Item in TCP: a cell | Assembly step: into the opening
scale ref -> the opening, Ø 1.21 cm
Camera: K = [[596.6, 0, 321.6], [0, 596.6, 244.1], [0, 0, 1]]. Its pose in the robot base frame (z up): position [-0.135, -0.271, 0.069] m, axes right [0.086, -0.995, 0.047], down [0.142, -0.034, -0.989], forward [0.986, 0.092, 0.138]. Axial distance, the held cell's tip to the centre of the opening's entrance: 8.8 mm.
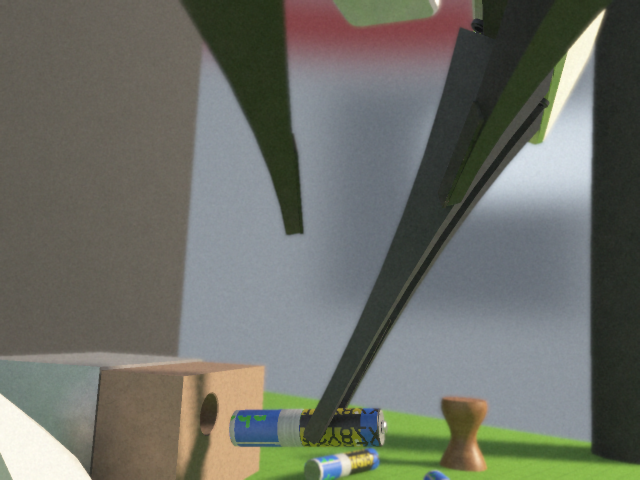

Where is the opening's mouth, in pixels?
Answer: (209, 413)
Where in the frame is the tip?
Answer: (235, 428)
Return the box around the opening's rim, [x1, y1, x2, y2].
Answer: [200, 393, 218, 434]
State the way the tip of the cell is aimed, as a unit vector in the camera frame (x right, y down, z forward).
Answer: [-0.96, 0.08, 0.25]
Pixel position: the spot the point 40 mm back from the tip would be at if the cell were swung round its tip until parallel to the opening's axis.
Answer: (367, 441)
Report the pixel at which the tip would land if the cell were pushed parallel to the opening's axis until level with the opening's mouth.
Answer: (208, 425)
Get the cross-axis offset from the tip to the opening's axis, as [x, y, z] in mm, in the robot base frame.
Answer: [0.2, 0.0, 3.3]
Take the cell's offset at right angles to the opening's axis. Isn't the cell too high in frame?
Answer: No
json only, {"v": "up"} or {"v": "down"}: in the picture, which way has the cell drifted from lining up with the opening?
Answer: {"v": "down"}
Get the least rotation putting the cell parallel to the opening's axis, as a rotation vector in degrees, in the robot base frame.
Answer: [5, -1, 0]
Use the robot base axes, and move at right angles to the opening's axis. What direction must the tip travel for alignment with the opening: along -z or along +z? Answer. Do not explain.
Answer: +z
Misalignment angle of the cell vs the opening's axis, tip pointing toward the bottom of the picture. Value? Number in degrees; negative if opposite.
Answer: 5.3
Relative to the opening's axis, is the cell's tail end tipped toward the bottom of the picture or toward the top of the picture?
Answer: Up
